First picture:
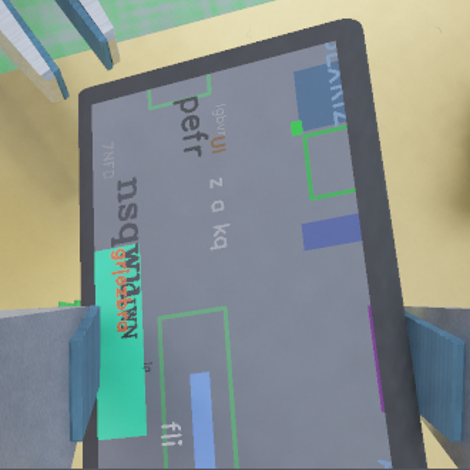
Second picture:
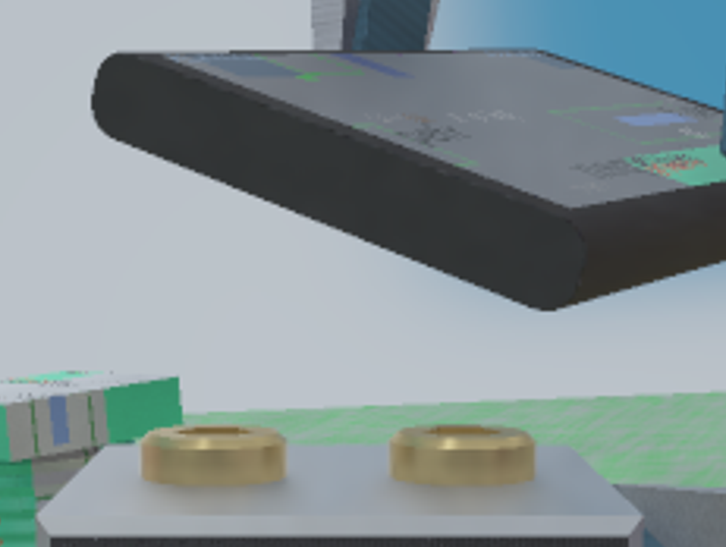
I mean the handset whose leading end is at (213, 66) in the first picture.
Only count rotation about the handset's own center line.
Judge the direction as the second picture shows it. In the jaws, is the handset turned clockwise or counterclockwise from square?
Clockwise
